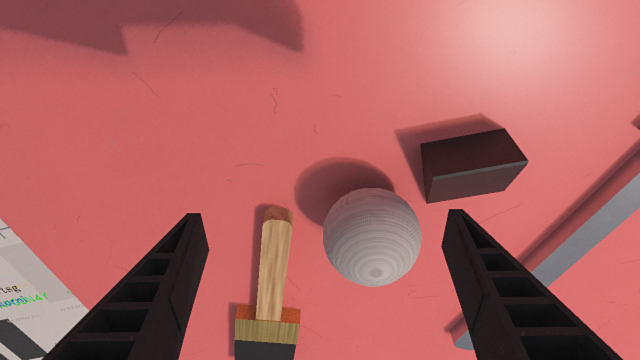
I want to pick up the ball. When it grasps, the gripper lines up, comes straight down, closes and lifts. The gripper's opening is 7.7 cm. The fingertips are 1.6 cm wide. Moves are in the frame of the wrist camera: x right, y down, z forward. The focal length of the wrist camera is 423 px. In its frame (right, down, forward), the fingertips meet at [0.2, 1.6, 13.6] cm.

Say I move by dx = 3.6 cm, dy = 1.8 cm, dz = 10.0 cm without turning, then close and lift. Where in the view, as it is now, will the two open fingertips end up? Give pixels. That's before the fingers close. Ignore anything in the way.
[317, 242] and [455, 240]

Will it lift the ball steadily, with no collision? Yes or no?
Yes

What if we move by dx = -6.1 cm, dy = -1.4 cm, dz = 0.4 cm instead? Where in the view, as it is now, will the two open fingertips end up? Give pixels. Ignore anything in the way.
[23, 188] and [255, 185]

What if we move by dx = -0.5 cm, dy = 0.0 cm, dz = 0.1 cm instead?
[189, 231] and [426, 227]
